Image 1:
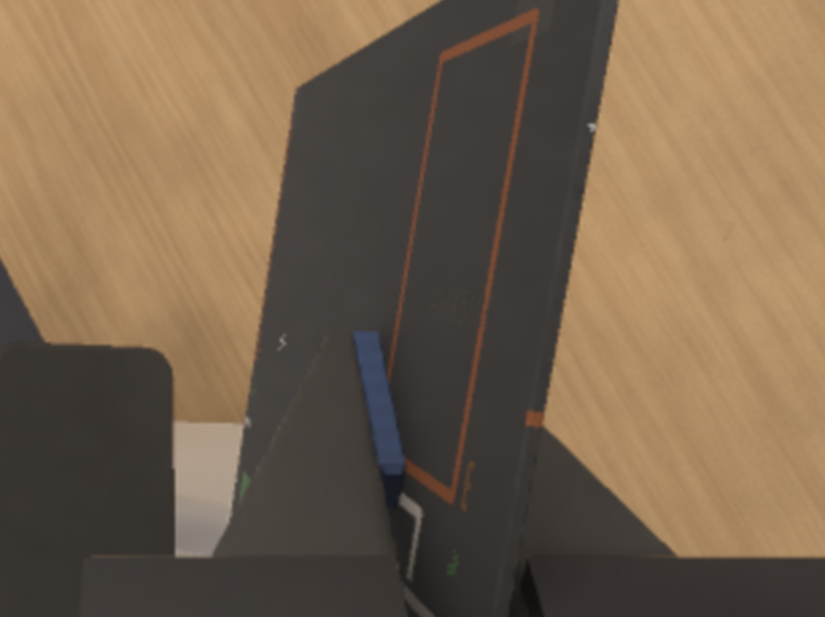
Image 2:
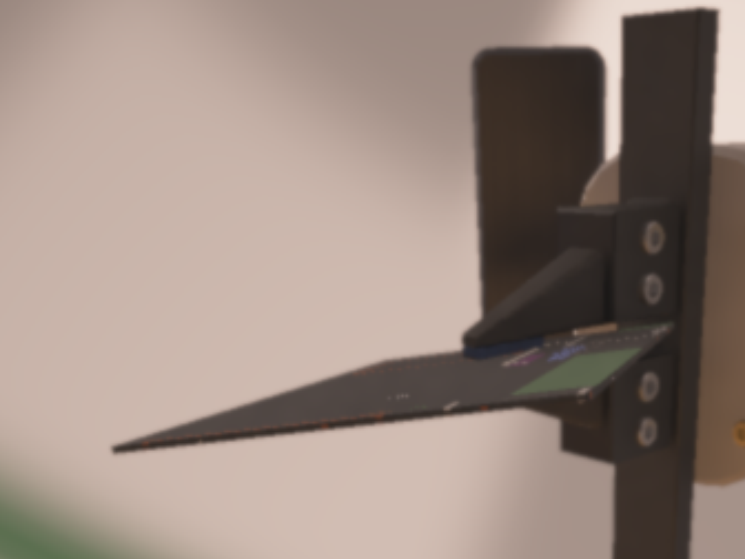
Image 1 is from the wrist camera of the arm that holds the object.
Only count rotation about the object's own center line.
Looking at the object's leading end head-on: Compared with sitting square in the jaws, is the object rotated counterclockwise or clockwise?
Counterclockwise

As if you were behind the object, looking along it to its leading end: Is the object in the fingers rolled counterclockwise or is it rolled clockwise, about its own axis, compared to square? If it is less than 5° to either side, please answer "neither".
Clockwise

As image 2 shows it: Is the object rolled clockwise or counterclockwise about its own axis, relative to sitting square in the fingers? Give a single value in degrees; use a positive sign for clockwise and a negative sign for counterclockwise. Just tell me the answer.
-8

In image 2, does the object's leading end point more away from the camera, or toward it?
Toward
